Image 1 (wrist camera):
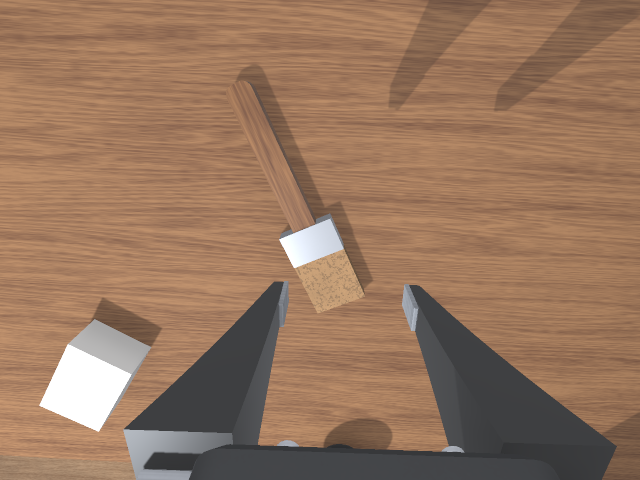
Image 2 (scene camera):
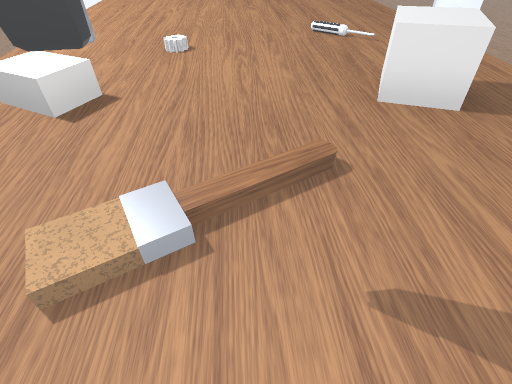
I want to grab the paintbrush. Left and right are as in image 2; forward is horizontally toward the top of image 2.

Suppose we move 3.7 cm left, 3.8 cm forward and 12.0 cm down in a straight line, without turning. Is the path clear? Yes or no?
No
